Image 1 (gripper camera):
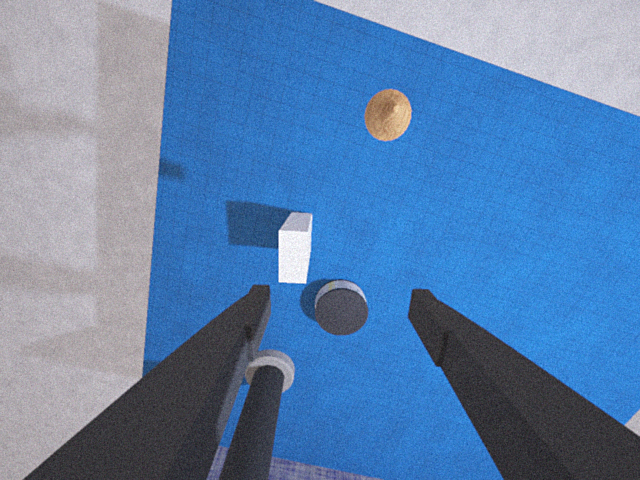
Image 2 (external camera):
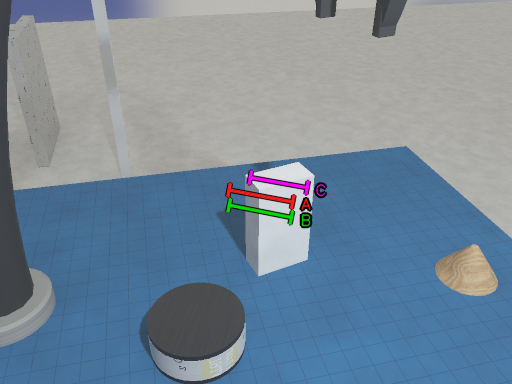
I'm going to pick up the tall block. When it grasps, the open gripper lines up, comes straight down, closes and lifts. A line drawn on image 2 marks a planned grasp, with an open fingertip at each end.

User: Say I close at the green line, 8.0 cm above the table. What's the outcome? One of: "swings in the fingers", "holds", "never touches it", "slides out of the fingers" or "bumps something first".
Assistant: slides out of the fingers
